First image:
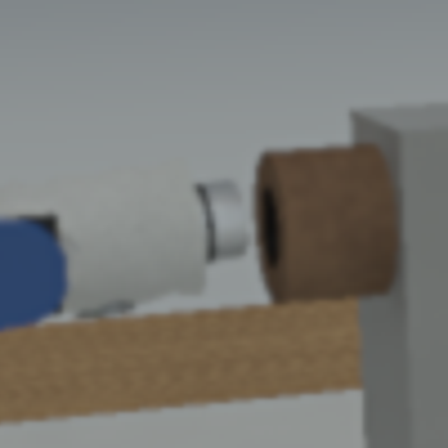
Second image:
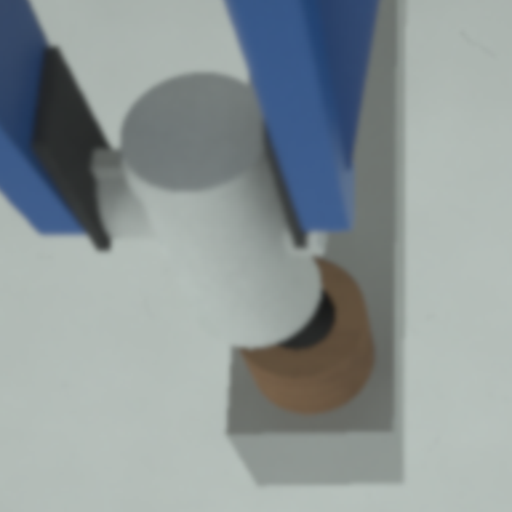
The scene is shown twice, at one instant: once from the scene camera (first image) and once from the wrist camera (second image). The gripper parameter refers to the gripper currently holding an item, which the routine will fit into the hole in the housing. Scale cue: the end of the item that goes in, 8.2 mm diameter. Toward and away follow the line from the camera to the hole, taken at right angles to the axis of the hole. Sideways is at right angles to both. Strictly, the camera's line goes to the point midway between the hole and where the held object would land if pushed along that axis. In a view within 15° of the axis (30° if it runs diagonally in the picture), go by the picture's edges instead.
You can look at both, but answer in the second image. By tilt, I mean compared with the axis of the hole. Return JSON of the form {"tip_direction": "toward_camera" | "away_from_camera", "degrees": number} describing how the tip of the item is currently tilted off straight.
{"tip_direction": "toward_camera", "degrees": 4}

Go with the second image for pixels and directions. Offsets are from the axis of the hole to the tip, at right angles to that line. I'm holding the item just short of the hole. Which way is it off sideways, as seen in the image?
Left.

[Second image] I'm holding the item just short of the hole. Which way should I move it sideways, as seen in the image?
Right.
